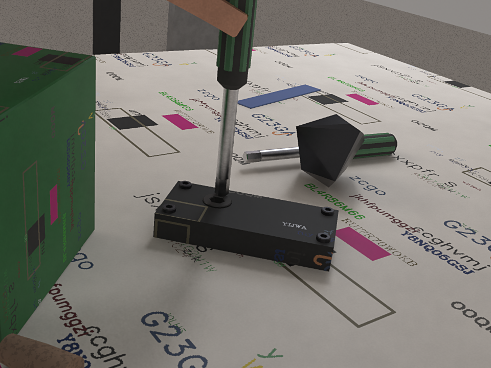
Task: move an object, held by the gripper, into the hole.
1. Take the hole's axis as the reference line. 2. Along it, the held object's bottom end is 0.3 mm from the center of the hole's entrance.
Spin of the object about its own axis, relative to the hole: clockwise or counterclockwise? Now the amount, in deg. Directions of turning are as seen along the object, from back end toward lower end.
Unclear from this view: somewhere between 16.0° clockwise and 18.0° counterclockwise. I'd look again from closer, or from another side.
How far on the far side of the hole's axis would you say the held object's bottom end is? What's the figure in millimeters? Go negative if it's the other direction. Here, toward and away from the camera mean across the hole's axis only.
+6.7
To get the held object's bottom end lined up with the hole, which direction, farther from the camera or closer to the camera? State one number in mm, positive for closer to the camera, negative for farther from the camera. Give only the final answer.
+6.7
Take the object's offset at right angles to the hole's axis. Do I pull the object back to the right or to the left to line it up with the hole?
left
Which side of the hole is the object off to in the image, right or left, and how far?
Right, 1.8 mm
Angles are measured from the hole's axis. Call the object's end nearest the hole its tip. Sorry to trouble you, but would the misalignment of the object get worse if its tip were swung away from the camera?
Yes
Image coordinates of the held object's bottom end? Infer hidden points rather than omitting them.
(221, 193)
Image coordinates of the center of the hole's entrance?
(217, 199)
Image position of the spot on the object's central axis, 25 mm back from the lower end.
(225, 149)
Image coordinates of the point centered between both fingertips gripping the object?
(241, 21)
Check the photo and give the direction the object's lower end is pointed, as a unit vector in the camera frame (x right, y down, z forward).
[-0.10, 0.88, 0.46]
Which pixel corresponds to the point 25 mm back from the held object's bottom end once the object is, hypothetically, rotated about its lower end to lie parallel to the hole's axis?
(226, 149)
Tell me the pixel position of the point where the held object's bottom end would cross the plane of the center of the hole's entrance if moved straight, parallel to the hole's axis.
(221, 194)
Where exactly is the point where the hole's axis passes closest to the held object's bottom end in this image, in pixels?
(217, 199)
